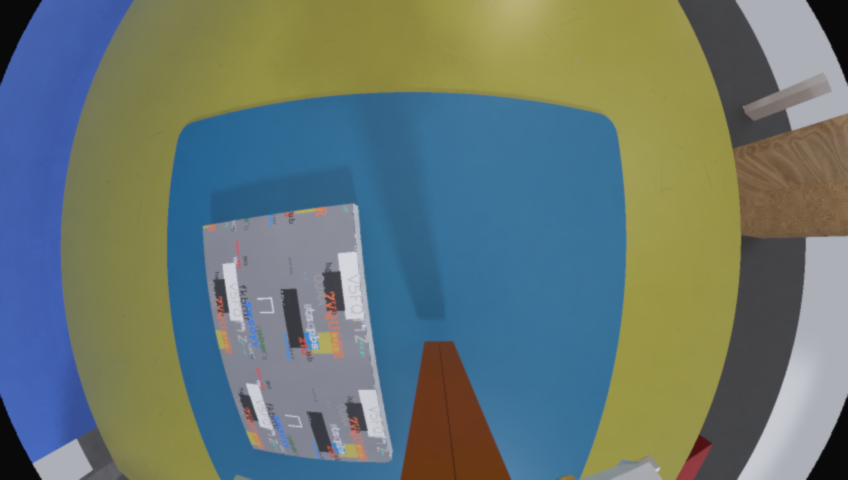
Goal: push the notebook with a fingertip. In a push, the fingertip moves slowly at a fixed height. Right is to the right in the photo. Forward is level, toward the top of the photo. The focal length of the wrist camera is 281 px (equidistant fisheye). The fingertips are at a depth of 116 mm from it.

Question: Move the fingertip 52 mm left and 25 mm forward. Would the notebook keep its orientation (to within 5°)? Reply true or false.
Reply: false
